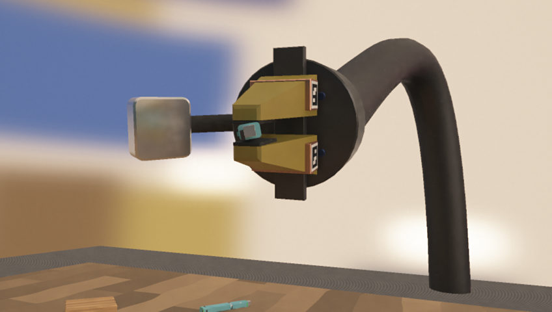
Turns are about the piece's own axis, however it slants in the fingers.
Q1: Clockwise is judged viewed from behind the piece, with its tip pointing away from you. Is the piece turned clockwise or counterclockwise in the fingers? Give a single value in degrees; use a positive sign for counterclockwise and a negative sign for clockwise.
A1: -9
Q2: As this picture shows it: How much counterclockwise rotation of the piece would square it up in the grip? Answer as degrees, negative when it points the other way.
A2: -9
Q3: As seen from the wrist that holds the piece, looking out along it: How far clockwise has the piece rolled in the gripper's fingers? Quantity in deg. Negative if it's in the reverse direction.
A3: +9
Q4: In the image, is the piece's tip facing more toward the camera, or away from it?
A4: toward
